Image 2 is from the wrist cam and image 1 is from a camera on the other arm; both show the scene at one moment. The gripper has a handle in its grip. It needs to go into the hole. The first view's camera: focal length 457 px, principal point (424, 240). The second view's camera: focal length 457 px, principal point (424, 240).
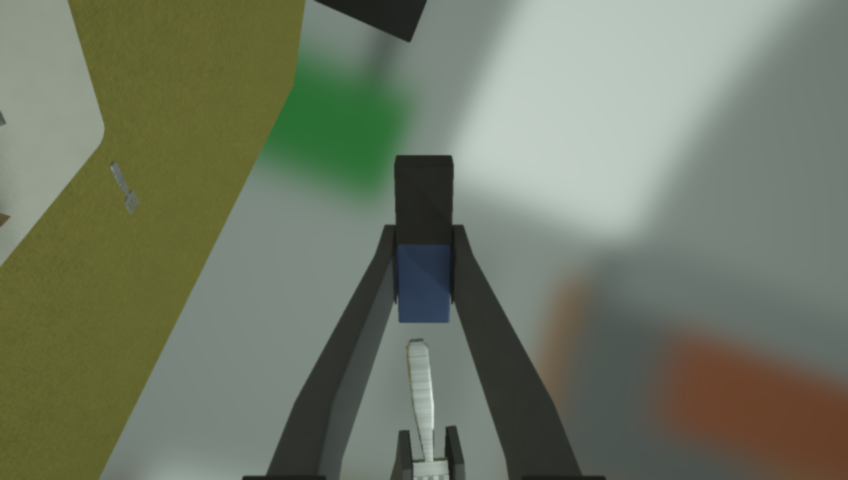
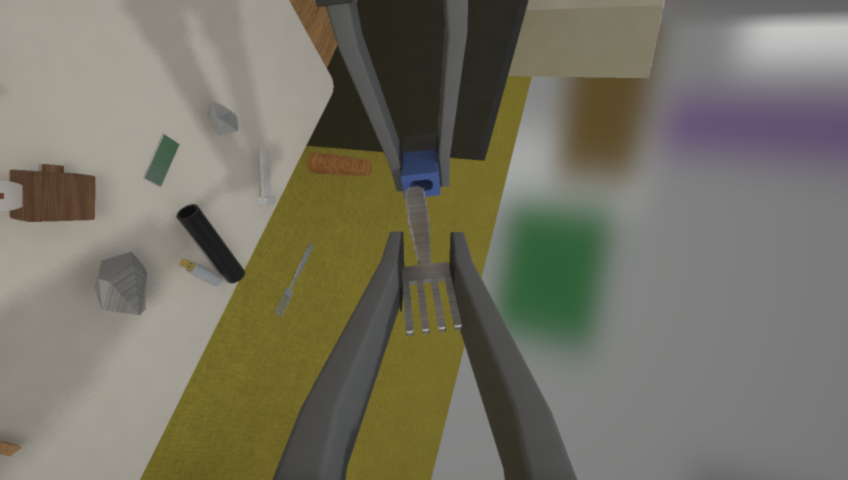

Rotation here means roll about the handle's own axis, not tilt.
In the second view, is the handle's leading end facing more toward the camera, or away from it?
away
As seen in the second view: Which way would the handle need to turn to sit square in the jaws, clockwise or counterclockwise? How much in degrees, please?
5 deg clockwise
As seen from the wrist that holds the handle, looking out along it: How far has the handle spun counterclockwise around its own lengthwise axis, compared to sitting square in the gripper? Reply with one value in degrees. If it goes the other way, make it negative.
5
